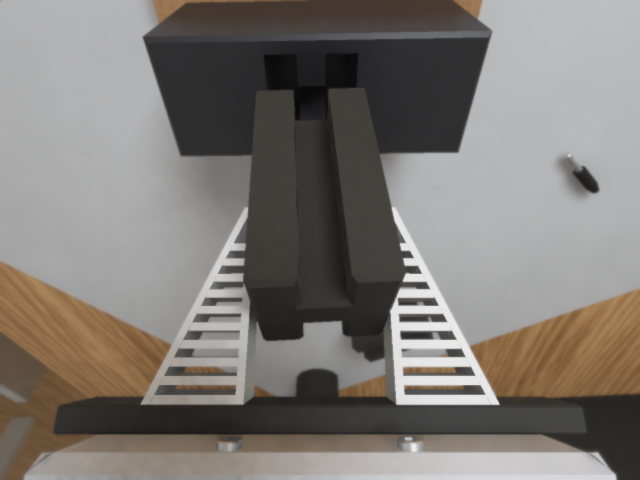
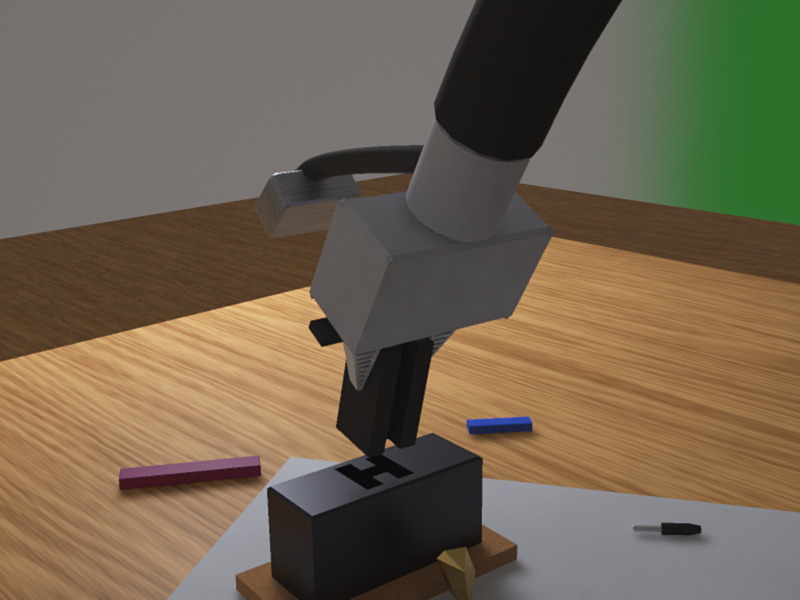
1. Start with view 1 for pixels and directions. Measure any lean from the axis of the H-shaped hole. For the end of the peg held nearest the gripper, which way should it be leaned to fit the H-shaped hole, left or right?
left
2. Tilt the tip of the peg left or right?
Right
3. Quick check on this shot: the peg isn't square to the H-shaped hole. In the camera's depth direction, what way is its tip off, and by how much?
Toward the camera, 11.2°
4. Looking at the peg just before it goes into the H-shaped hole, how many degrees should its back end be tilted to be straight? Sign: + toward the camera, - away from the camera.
+11.2°
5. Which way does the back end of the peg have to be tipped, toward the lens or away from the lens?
Toward the lens
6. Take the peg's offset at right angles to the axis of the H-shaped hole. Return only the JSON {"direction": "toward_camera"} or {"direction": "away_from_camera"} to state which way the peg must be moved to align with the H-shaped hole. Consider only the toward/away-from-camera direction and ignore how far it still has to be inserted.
{"direction": "toward_camera"}
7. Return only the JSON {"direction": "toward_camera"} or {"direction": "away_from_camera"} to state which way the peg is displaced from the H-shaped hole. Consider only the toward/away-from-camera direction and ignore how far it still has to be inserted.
{"direction": "away_from_camera"}
